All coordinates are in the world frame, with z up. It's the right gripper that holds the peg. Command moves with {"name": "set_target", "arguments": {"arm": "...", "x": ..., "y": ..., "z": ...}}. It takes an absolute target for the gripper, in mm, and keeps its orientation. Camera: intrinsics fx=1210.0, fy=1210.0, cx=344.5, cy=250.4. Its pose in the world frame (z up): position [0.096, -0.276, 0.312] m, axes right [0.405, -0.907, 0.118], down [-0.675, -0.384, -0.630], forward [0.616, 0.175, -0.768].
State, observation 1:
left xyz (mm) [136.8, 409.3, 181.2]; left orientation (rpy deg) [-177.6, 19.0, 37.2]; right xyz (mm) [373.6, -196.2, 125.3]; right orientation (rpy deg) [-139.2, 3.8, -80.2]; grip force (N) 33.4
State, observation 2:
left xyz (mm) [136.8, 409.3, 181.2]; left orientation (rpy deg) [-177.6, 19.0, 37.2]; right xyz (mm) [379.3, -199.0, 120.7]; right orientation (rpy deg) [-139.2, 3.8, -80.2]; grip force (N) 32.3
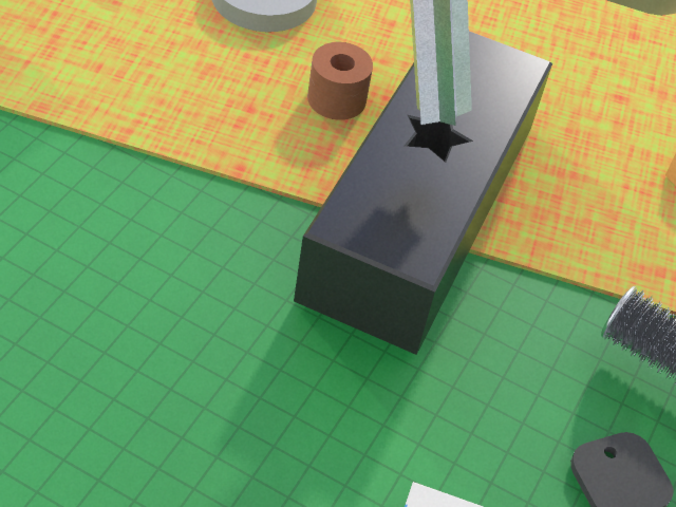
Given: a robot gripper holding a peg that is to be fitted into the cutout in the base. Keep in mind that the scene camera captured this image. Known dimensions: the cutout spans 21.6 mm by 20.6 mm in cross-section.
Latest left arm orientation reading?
[-177.6, 19.0, 37.2]
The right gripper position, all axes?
[379.3, -199.0, 120.7]
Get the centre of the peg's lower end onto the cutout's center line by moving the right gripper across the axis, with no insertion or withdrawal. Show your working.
Now at [379.3, -199.0, 120.7]
Move by [11.2, 2.7, 0.0]
x: 379.3 + 11.2 = 390.5
y: -199.0 + 2.7 = -196.3
z: 120.7 + 0.0 = 120.7
Answer: {"name": "set_target", "arguments": {"arm": "right", "x": 390.5, "y": -196.3, "z": 120.7}}
